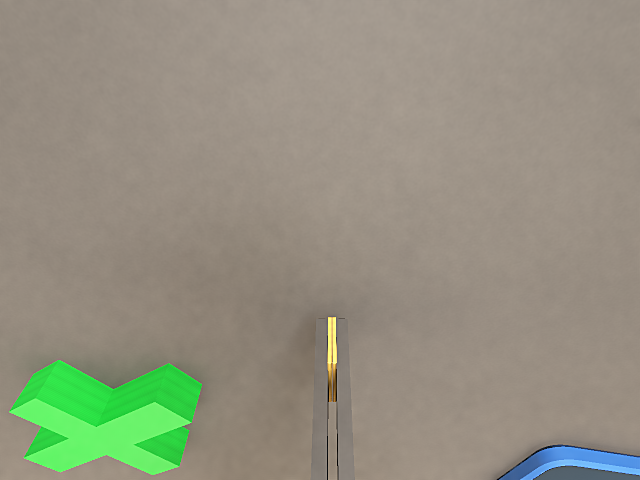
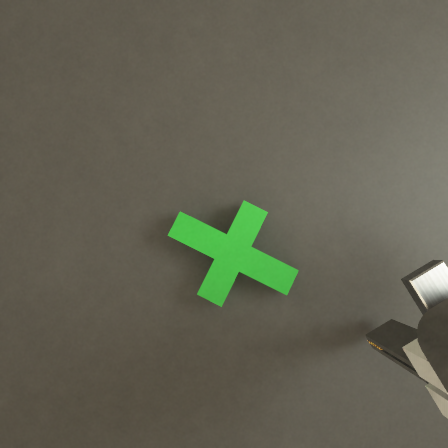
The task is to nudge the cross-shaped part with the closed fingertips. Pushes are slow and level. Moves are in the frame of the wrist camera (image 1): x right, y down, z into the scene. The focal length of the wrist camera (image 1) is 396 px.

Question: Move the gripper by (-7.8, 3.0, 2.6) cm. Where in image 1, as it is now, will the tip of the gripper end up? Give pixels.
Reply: (105, 405)

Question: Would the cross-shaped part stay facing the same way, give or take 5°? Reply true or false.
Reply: false
